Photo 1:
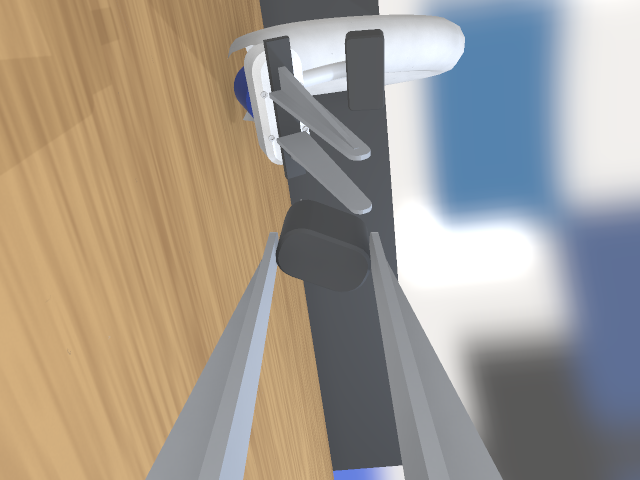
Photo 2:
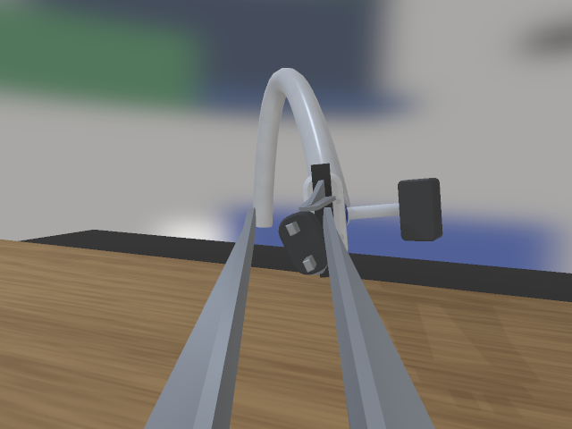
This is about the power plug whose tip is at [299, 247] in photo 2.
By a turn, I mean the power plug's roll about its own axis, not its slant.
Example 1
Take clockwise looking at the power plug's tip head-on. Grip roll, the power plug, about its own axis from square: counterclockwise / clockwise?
counterclockwise

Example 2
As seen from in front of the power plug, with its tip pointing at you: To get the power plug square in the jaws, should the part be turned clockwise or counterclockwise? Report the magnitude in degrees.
clockwise, 21°

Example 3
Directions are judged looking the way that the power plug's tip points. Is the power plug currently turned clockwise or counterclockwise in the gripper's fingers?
clockwise

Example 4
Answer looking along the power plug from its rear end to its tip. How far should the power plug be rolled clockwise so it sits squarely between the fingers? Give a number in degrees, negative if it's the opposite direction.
-21
